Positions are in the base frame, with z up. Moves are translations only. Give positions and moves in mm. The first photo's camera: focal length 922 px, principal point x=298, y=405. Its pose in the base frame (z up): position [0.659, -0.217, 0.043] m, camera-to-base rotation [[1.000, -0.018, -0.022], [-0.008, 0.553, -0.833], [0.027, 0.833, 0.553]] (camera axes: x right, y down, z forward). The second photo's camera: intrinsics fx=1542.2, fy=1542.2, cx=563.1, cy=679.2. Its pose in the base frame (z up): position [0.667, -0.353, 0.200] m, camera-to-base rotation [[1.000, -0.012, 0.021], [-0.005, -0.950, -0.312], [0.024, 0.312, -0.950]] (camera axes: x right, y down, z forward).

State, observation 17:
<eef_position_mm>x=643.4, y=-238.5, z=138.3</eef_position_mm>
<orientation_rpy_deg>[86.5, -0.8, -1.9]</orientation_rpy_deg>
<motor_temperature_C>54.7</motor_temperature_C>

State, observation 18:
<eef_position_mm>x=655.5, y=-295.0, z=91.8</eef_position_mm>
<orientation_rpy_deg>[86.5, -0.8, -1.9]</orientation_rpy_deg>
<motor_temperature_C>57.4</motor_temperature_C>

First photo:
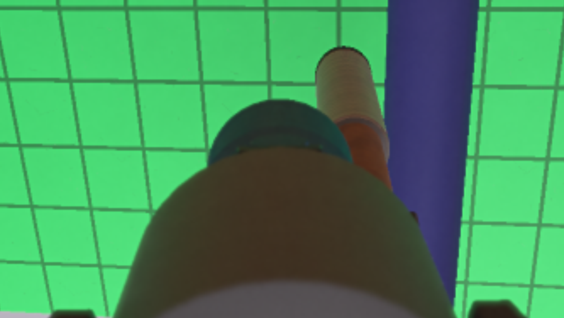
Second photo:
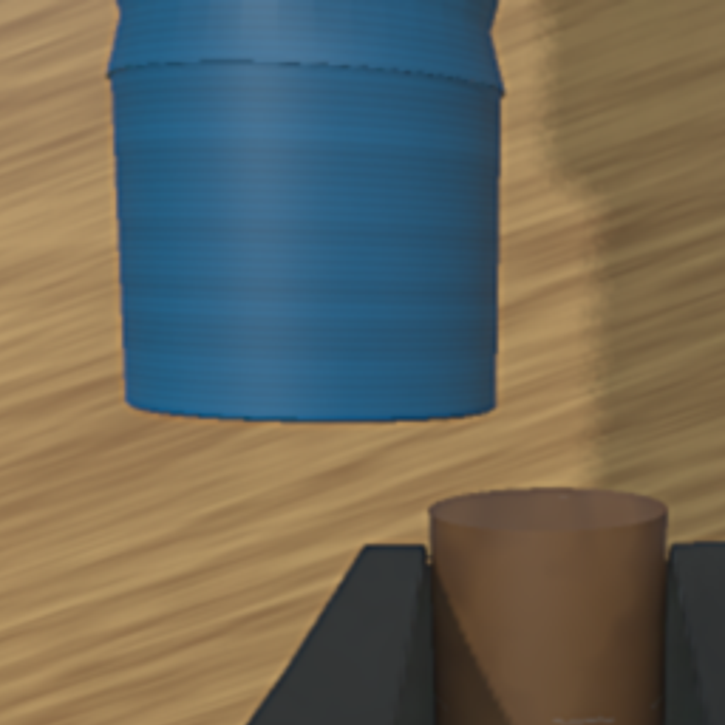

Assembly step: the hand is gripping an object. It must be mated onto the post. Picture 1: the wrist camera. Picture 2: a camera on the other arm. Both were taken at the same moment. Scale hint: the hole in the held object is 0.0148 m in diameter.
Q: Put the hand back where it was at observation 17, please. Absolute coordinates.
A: x=643.4, y=-238.5, z=138.3
